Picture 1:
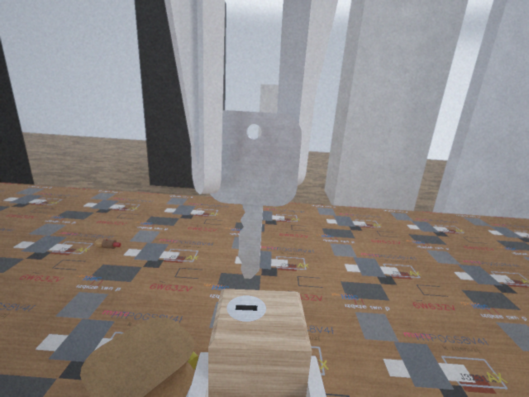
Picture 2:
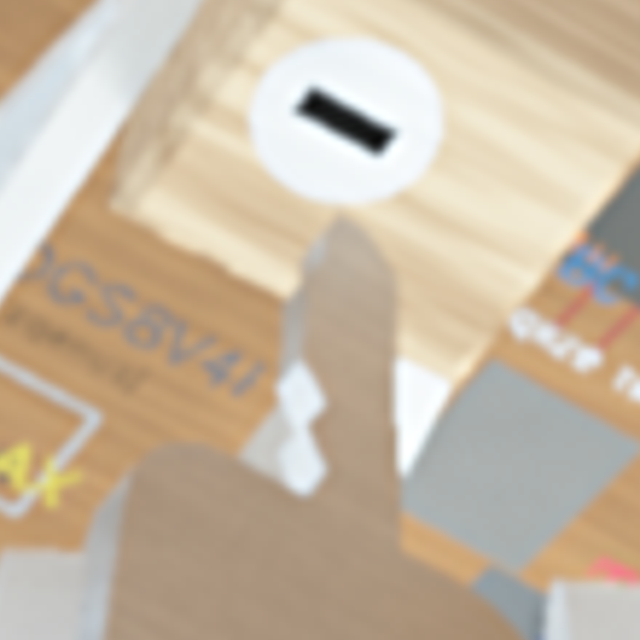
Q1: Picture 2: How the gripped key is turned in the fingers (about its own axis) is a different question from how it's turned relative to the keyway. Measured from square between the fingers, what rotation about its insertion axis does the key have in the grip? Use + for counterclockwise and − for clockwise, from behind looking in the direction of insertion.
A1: -31°
